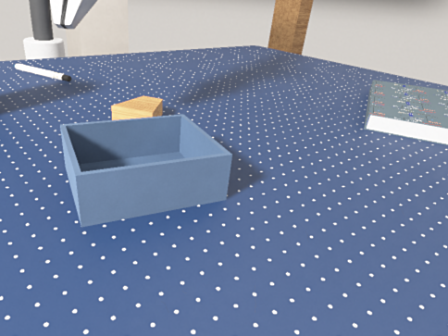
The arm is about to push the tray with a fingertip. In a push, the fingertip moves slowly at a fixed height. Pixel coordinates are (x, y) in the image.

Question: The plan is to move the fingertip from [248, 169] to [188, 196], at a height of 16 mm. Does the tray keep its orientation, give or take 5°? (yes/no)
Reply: no
